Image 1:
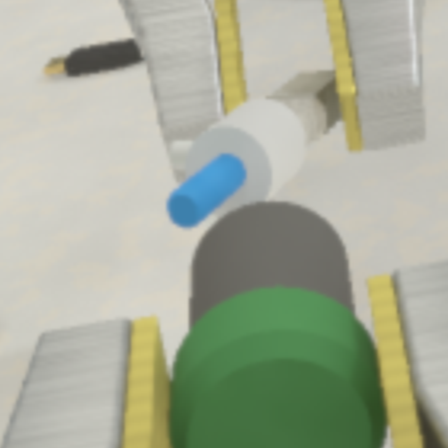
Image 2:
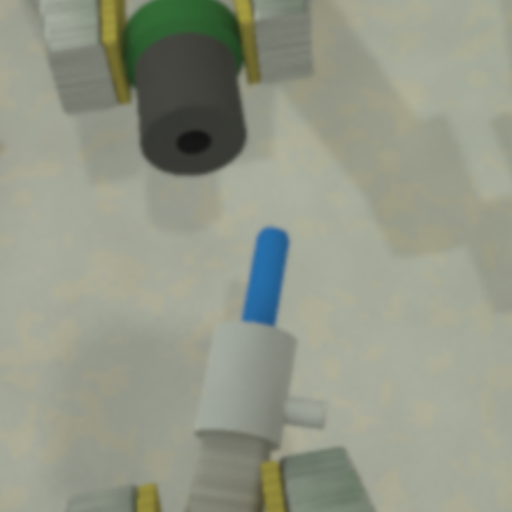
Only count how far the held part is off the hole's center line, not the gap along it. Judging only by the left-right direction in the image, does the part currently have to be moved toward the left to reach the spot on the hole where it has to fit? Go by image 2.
Yes
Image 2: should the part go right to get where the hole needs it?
no
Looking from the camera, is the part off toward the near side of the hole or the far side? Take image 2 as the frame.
Far side
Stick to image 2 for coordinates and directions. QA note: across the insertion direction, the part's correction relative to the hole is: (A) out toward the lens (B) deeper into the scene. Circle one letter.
A
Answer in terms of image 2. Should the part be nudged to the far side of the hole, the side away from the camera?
No
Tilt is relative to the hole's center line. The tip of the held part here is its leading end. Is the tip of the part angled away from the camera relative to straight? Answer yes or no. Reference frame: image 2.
no
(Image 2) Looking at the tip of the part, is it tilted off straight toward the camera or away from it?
Toward
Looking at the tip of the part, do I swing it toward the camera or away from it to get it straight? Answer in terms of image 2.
Away
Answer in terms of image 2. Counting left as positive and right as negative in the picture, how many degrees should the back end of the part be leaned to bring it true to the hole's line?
-18°
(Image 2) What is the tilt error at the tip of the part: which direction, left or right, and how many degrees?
Right, 18°
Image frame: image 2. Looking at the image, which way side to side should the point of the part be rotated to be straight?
Left
